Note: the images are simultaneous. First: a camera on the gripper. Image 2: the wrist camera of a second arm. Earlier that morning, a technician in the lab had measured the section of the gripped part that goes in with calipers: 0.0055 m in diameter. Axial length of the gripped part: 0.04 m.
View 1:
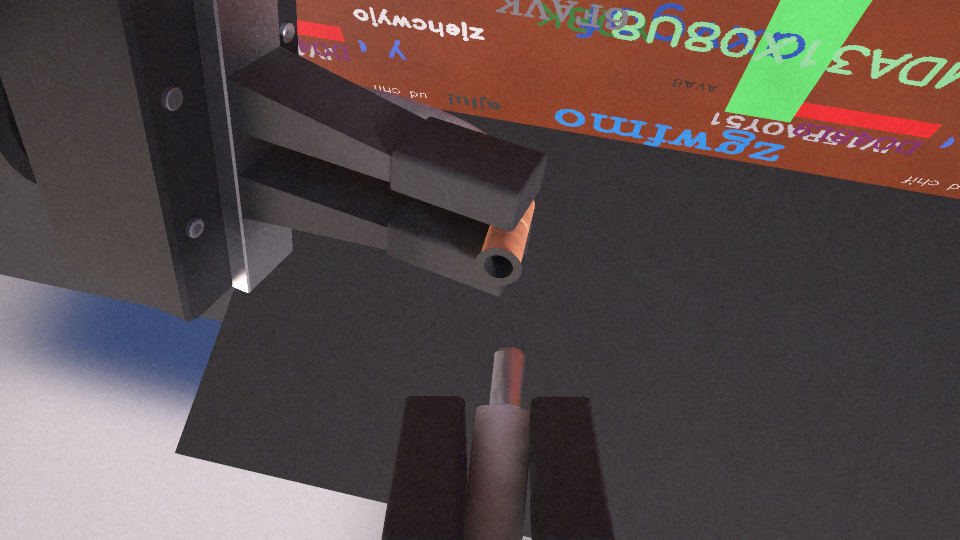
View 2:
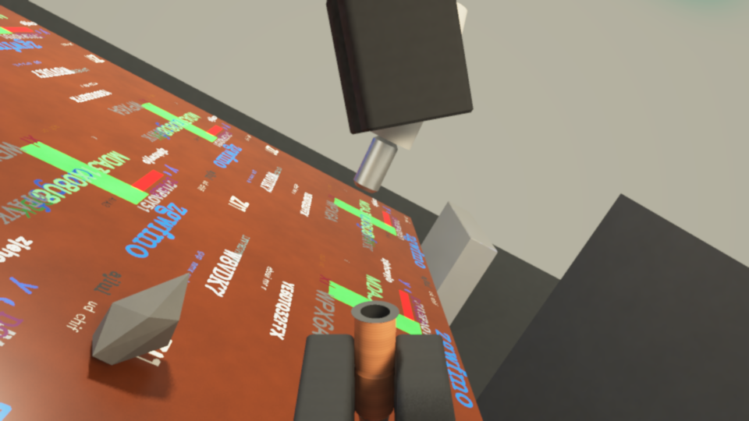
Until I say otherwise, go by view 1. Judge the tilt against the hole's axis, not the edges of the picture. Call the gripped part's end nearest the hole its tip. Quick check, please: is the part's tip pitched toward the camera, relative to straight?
Yes
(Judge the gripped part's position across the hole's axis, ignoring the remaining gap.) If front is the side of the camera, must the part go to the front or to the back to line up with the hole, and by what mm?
To the back, 3 mm.
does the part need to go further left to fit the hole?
yes
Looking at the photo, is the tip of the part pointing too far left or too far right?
It's pointing too far left.
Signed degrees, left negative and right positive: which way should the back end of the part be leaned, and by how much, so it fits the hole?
-8°
